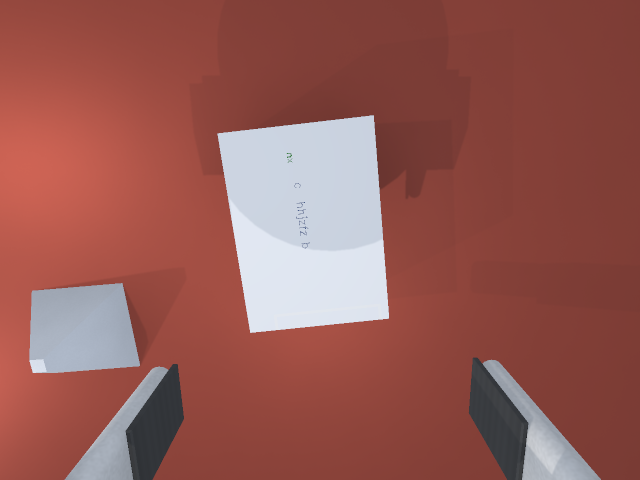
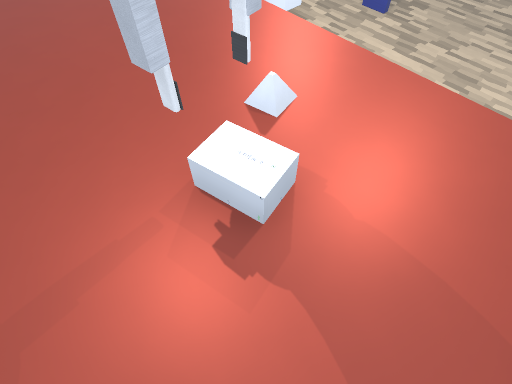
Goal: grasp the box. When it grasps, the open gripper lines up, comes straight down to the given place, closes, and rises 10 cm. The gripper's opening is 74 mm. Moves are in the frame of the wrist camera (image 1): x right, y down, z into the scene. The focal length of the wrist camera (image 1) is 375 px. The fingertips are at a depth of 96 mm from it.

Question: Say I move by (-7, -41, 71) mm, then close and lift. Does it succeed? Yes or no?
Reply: Yes

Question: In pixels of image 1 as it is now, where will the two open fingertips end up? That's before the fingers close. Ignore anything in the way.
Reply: (225, 236) and (390, 232)
